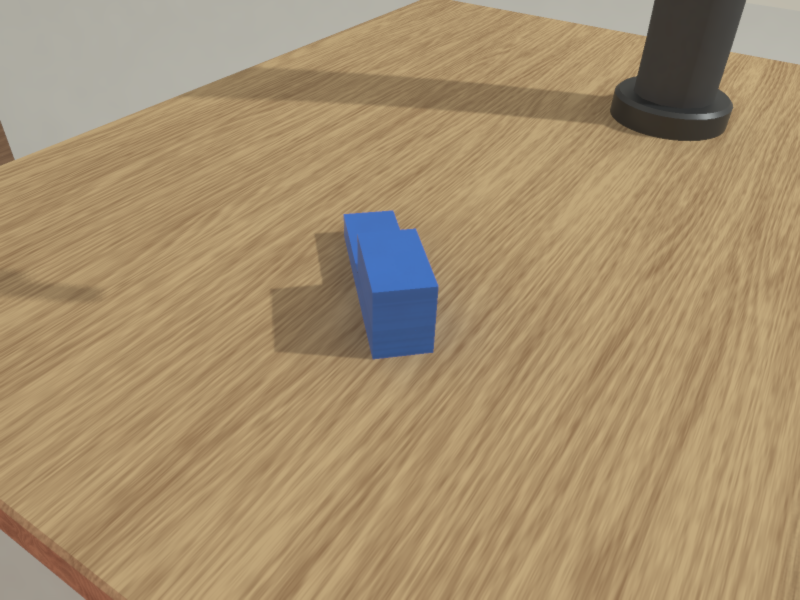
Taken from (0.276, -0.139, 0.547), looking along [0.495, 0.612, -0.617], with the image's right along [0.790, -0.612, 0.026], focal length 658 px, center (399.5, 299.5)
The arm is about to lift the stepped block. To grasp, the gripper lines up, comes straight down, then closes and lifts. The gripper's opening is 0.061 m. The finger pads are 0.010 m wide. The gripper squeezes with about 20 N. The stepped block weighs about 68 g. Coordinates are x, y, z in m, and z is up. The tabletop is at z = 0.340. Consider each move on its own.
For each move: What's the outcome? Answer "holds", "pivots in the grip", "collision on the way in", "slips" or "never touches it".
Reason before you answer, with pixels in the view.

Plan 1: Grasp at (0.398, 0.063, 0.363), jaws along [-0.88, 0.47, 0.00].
Open fingertips: (261, 304) and (396, 292)
Their height above the table: 0.023 m
Way in: a finger hits the stepped block at (398, 259).
Answer: collision on the way in

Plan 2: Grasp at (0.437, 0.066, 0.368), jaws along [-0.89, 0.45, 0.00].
Open fingertips: (330, 262) and (455, 251)
Their height above the table: 0.028 m
Way in: clear.
The fingers overlap it by 0.010 m from their tips.
Width at the pads: 0.027 m
Once gripped, the pads press on it head-on.
Weight: about 68 g
Center of mass: (388, 277), 0.001 m horizontally from the middle of where it's gripped
The pads can hold that.
Answer: holds

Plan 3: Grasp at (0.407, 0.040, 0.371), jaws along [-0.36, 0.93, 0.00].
Open fingertips: (317, 278) and (436, 326)
Their height above the table: 0.031 m
Way in: clear.
The fingers overlap it by 0.007 m from their tips.
They meet a corner or a slope.
That's too steep for friction to hold.
Answer: slips
